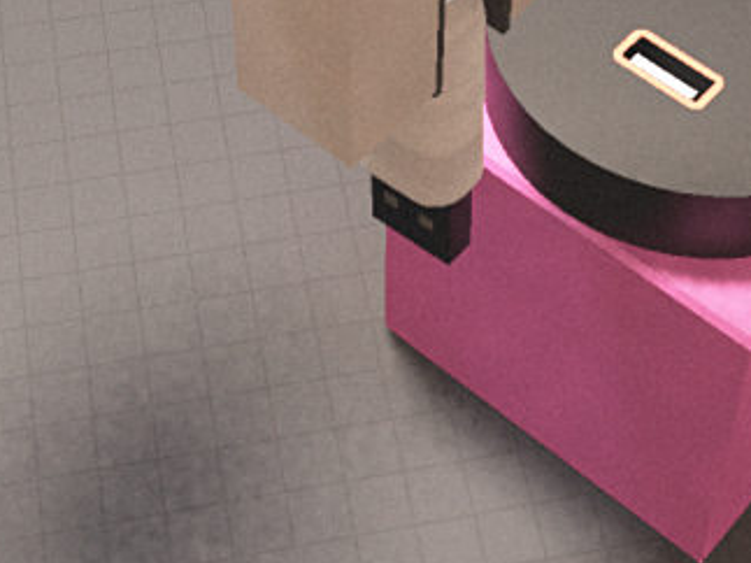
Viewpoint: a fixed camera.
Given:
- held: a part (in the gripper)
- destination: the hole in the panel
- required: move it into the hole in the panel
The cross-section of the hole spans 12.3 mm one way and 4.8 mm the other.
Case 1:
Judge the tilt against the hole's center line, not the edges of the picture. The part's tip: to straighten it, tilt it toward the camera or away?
Away, by 4.3°.
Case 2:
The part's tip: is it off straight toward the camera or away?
Toward, by 4.3°.
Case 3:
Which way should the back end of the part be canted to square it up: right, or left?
It should be canted right.
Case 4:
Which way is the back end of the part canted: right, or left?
It's canted left.
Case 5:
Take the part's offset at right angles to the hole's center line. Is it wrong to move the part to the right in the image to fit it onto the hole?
No
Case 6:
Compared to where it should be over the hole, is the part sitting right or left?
left
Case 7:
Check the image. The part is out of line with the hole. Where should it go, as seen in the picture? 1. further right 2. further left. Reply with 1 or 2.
1
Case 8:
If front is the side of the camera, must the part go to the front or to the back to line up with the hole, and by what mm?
To the back, 33.6 mm.
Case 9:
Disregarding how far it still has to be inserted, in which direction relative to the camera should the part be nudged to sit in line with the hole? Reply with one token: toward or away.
away
